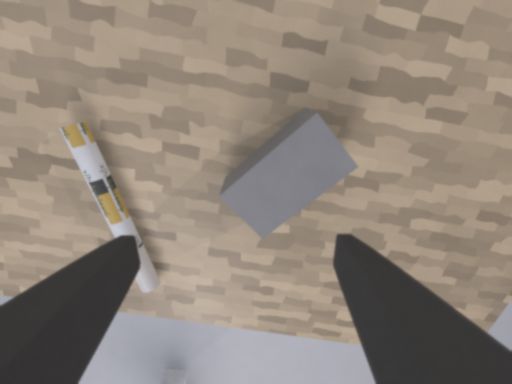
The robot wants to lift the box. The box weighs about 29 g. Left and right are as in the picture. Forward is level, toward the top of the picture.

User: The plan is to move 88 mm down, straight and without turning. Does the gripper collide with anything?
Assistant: Yes.

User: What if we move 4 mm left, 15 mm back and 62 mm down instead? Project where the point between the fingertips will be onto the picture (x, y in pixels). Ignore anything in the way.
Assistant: (238, 214)

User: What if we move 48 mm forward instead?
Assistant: (232, 136)

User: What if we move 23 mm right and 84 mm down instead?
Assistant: (275, 181)

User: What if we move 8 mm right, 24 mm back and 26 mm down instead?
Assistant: (254, 258)
